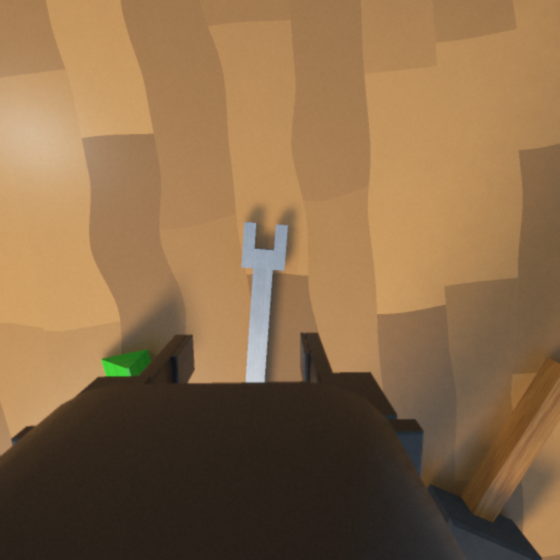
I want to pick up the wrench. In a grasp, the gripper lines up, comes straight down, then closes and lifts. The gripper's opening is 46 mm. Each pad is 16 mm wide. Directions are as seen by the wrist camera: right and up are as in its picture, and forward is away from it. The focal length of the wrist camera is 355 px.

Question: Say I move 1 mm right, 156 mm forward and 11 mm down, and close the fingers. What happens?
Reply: It's held firmly, and lifts cleanly.

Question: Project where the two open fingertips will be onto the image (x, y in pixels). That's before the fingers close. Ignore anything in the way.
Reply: (238, 328) and (291, 328)

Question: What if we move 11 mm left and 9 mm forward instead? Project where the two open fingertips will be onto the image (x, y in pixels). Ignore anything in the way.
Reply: (175, 348) and (275, 346)

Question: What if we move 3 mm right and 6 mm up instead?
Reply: (199, 338) and (305, 336)

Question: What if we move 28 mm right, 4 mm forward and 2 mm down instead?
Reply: (260, 354) and (363, 352)

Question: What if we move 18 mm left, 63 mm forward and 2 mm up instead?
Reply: (189, 327) and (265, 326)
